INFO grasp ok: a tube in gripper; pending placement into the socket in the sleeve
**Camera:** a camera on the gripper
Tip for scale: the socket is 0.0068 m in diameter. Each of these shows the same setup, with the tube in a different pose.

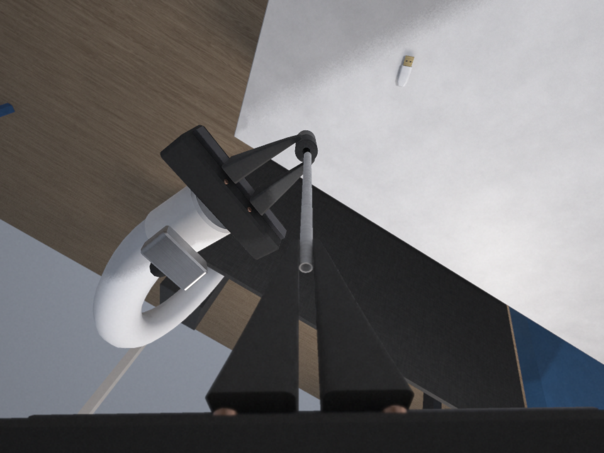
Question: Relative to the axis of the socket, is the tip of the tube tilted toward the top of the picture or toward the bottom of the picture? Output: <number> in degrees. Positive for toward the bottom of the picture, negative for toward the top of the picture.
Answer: -6
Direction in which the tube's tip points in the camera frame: [0.02, -0.58, 0.82]

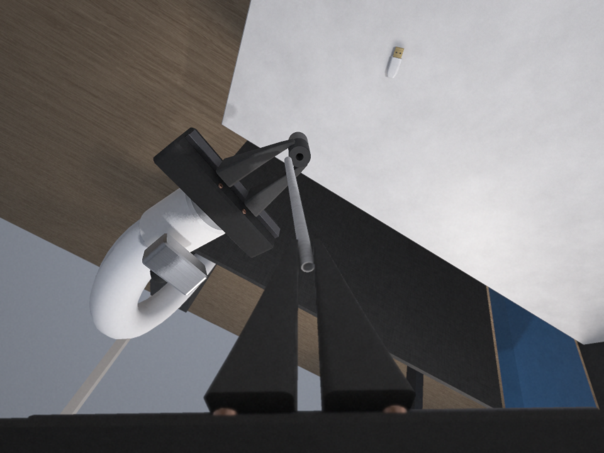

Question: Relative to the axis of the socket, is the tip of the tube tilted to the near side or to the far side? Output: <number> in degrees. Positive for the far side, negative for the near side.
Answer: 0
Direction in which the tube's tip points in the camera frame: [-0.11, -0.55, 0.83]

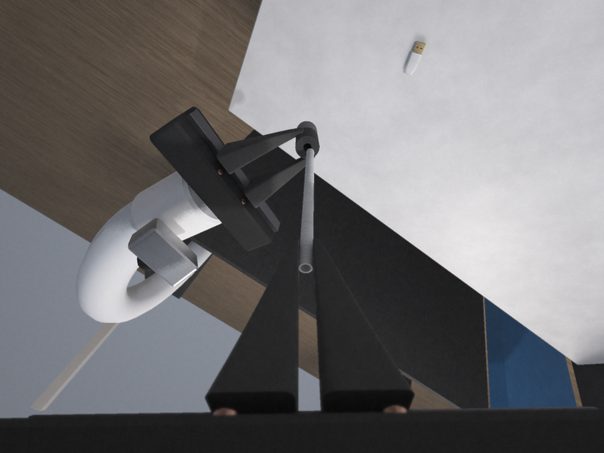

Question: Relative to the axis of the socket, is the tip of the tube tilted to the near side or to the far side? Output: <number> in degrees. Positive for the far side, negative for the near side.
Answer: -2
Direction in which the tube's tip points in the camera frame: [0.04, -0.60, 0.80]

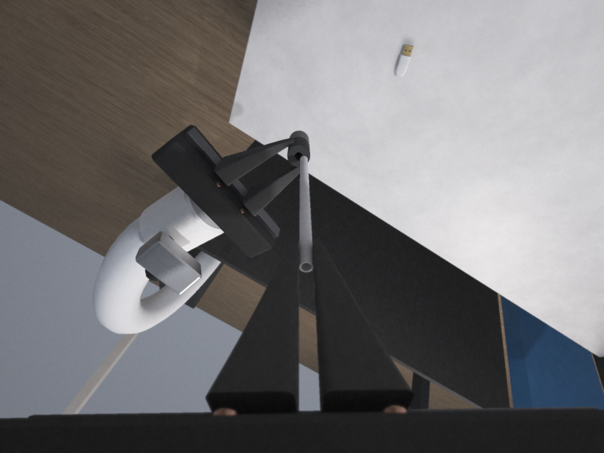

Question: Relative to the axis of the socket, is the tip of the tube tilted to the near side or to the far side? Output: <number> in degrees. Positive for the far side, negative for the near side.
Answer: 0
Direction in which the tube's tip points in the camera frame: [0.00, -0.55, 0.83]

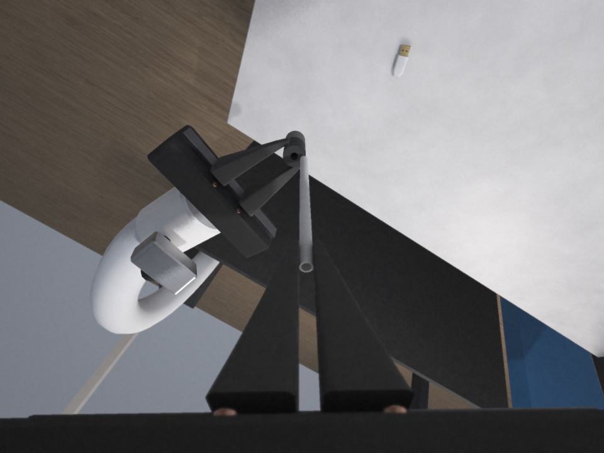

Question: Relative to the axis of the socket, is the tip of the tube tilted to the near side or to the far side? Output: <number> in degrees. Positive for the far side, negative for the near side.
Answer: 0
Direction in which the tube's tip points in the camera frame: [0.00, -0.55, 0.83]

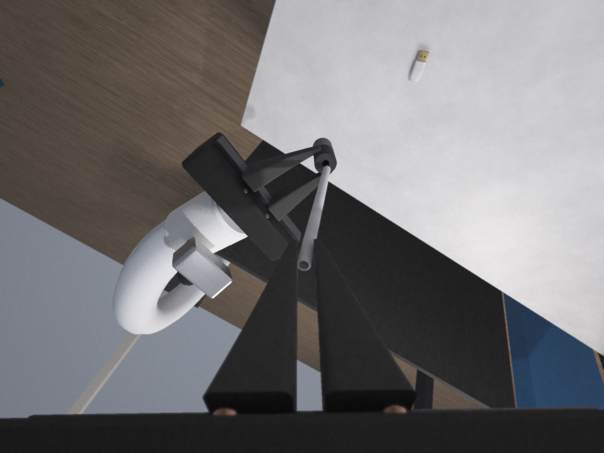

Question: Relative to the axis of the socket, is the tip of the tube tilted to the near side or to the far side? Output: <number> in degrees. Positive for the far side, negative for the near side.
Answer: +6
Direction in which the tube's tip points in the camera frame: [0.15, -0.49, 0.86]
